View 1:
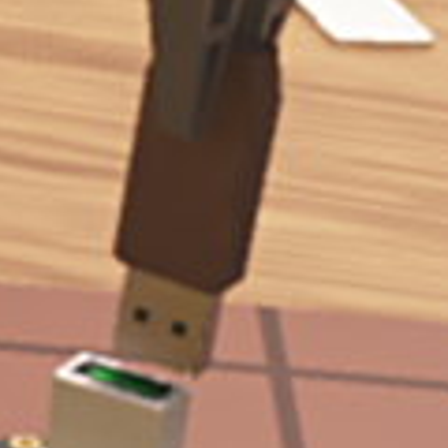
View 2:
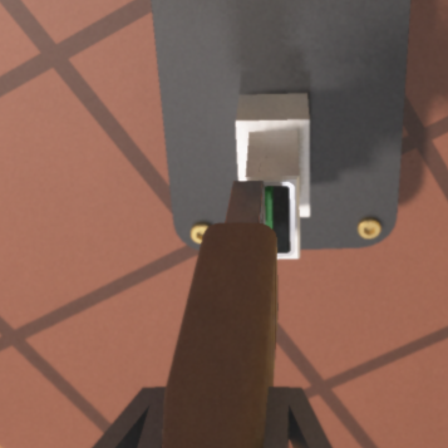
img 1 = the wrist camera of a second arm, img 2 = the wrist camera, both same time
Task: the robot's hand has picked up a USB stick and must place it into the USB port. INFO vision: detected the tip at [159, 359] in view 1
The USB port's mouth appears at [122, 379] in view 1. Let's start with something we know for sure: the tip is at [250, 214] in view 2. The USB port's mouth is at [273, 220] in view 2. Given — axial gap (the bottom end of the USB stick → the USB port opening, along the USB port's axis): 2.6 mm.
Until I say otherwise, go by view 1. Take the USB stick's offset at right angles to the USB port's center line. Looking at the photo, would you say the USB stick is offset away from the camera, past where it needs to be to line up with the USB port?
Yes

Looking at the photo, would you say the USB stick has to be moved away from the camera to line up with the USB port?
No

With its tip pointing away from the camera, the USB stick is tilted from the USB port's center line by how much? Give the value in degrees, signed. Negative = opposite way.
-1

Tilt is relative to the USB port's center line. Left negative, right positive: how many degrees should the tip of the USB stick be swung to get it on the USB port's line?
3°

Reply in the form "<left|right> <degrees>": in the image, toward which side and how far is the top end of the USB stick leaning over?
right 3

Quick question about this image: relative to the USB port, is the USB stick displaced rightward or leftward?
It's displaced rightward.

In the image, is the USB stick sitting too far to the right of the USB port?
Yes
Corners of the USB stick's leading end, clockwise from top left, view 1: [109, 348], [125, 338], [209, 369], [194, 380]
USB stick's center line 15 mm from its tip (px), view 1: [182, 247]
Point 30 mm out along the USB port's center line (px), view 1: [151, 150]
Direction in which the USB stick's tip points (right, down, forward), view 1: [-0.17, 0.84, 0.51]
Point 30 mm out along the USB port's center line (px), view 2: [270, 398]
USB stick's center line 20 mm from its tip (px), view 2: [234, 318]
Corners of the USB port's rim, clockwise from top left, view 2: [254, 186], [289, 185], [290, 253], [257, 254]
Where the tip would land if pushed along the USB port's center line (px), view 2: [250, 203]
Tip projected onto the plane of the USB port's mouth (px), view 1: [157, 378]
